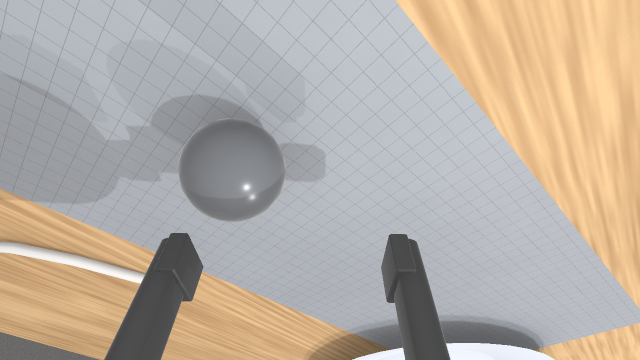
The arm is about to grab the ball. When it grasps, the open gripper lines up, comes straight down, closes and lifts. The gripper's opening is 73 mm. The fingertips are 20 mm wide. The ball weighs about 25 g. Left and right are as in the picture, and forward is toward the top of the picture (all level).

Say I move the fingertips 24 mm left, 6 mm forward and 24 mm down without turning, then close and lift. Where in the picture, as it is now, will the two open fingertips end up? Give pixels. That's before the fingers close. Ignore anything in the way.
[154, 195] and [322, 196]

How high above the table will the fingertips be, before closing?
25 mm

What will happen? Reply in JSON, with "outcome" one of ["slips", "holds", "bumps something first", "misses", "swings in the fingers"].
{"outcome": "holds"}

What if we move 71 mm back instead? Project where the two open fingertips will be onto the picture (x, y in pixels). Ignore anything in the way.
[232, 327] and [365, 328]

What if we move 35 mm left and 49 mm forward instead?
[25, 148] and [284, 149]

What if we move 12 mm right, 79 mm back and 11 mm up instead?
[252, 353] and [388, 354]

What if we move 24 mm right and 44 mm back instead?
[270, 304] and [420, 304]
